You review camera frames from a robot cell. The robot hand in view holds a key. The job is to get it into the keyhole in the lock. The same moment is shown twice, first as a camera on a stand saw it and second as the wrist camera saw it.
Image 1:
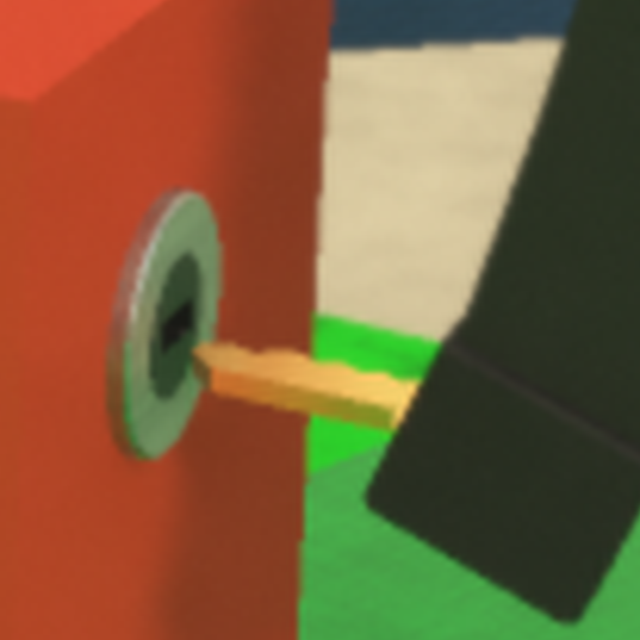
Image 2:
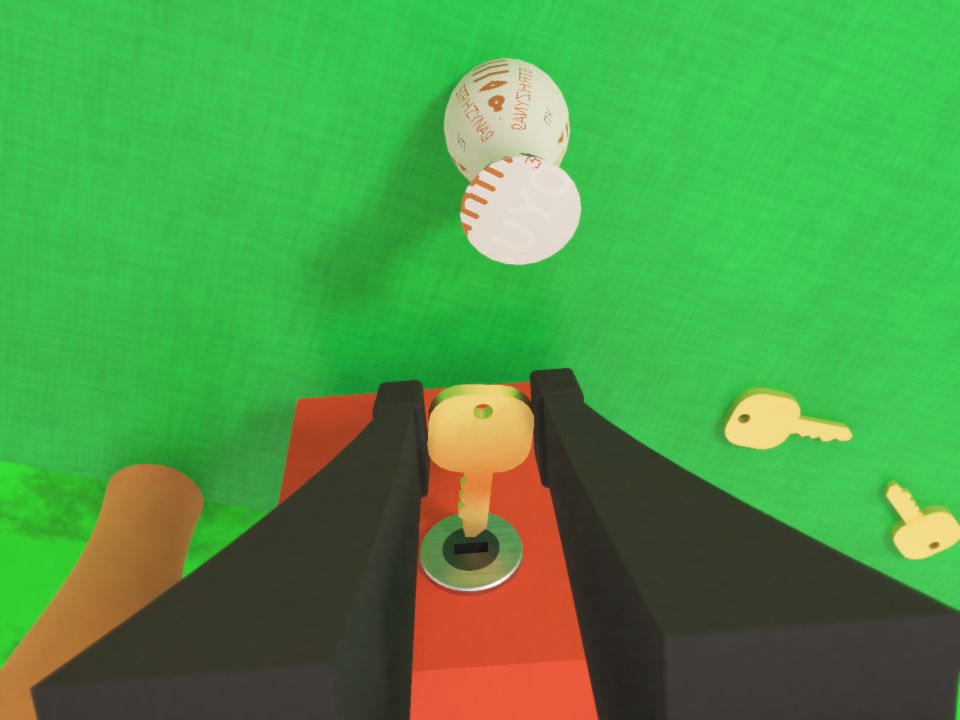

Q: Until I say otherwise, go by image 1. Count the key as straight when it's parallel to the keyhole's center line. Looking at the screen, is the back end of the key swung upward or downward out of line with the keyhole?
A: downward

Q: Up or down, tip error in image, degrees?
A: Up 2°

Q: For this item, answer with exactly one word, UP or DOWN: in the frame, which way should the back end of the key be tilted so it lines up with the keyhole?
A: UP

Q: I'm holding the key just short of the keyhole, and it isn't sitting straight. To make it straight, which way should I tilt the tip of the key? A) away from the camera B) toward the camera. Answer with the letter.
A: B

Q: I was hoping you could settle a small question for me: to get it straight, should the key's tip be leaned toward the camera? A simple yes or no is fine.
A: Yes

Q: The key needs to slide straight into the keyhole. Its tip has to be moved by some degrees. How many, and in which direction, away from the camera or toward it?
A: 7 degrees, toward the camera.

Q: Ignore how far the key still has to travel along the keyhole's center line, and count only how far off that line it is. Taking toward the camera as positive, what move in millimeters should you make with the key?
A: 1 mm

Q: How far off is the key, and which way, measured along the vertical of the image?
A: 2 mm toward the bottom

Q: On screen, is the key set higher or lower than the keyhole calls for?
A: lower

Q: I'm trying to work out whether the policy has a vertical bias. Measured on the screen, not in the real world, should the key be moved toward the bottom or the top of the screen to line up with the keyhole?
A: Top
